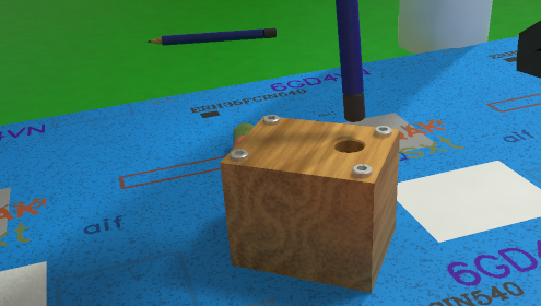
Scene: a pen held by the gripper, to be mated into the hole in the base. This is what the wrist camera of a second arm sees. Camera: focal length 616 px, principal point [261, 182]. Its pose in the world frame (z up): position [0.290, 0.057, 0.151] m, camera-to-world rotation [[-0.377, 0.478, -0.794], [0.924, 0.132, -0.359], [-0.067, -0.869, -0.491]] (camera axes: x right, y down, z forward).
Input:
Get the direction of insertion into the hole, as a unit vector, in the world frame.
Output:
[0.00, 0.00, -1.00]
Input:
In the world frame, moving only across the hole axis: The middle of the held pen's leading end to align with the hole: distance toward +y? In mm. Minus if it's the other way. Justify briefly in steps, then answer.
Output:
Move to the right ≈ -2.2 mm, along [-0.25, 0.97, 0.00]
Move further from the camera ≈ -10.2 mm, along [-0.97, -0.25, 0.00]
y: -2.2 × 0.97 + -10.2 × -0.25 = 0.4 mm
Answer: +0.4
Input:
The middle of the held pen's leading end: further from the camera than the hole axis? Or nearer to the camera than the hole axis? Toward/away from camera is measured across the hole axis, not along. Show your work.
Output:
Lower end at [355, 119], hole at [349, 145]
Gap along the axis ≈ 5.9 mm
Pushed straight in, it lands at [354, 133]
Its miss has a component of 11.6 px further from the camera
Scale that way ≈ 1.14 px/mm
Offset = 11.6 / 1.14 = 10.2 mm
Answer: Further
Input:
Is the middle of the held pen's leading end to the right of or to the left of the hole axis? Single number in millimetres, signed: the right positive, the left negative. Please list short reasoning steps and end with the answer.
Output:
Lower end at [355, 119], hole at [349, 145]
Gap along the axis ≈ 5.9 mm
Pushed straight in, it lands at [354, 133]
Its miss has a component of 5.9 px to the right
Scale that way ≈ 2.64 px/mm
Offset = 5.9 / 2.64 = 2.2 mm
Answer: +2.2
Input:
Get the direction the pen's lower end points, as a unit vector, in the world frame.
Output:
[0.12, 0.11, -0.99]
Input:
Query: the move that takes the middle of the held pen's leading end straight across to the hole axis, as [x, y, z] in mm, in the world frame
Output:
[10.4, 0.4, 0.0]
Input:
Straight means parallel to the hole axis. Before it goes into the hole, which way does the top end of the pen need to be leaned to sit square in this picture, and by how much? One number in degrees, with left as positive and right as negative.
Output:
-4°
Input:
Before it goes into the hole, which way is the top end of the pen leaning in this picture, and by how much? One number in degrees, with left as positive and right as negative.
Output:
4°
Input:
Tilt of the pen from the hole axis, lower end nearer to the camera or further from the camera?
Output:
Nearer
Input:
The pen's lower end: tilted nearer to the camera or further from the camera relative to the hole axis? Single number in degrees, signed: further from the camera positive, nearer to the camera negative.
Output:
-8
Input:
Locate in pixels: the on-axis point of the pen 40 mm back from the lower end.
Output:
[347, 13]
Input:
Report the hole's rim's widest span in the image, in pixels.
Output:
29 px
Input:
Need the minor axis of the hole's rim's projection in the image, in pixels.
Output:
13 px
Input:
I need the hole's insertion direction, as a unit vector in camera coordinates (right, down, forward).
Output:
[0.07, 0.87, 0.49]
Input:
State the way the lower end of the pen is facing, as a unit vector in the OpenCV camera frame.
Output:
[0.12, 0.93, 0.35]
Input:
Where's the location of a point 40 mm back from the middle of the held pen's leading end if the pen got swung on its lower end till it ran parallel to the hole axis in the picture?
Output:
[355, 15]
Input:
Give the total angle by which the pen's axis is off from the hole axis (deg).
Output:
9°
